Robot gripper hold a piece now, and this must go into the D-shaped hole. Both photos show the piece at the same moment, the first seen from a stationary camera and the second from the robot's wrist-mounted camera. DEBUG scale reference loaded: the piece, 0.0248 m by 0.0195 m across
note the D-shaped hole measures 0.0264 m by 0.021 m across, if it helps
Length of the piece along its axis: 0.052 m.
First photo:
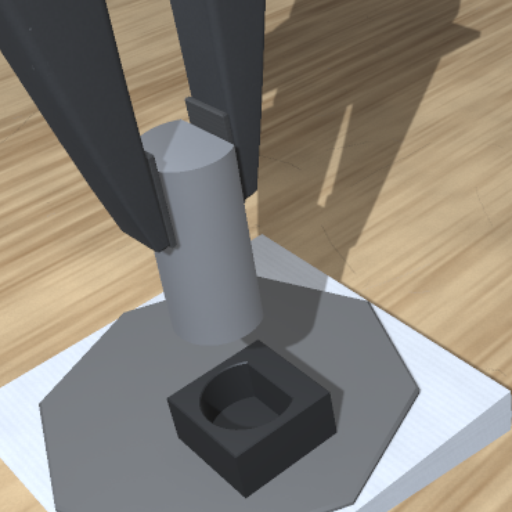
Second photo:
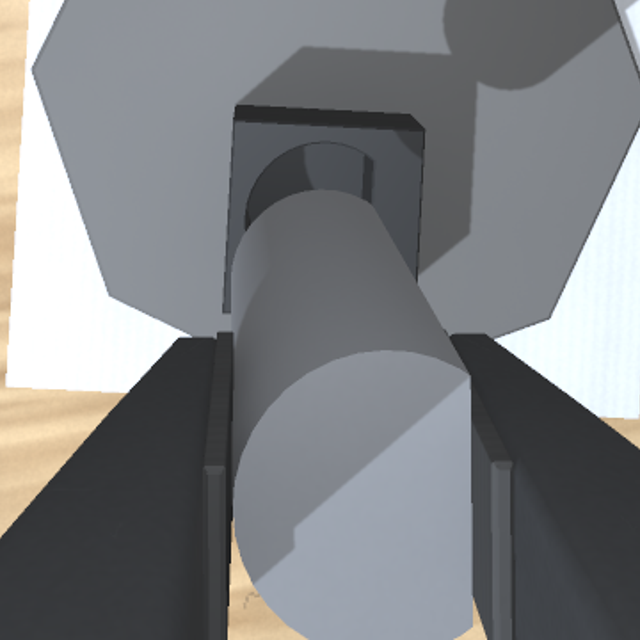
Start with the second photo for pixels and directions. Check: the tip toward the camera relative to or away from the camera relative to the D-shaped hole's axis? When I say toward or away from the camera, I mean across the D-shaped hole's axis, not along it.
Toward
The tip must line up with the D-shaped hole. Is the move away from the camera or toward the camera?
Away
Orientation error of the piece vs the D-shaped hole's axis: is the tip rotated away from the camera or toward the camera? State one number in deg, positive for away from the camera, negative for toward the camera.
-1
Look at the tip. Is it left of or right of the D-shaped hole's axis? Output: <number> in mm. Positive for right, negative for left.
-2.4
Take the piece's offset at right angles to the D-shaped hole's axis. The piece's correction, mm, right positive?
2.4 mm
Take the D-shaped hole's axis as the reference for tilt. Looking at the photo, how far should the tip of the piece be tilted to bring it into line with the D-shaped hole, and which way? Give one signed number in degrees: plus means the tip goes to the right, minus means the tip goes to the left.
2°
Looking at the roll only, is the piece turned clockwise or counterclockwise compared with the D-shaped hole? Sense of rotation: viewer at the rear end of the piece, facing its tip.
Counterclockwise
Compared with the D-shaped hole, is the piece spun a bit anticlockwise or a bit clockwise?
anticlockwise
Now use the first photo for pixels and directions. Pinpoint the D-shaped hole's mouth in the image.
(247, 394)
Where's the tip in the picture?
(218, 314)
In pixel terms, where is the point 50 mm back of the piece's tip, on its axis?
(184, 150)
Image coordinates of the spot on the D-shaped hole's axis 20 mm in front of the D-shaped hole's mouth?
(234, 340)
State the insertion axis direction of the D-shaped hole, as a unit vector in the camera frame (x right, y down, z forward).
[0.12, 0.80, 0.59]
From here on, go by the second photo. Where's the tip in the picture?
(321, 280)
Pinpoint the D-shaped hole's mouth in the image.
(324, 221)
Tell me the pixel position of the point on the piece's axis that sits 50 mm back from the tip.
(382, 492)
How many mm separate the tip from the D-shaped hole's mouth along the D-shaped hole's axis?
30.8 mm
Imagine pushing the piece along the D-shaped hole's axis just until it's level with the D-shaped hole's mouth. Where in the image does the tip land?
(309, 218)
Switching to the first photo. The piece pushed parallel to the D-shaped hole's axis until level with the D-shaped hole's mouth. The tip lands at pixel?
(238, 398)
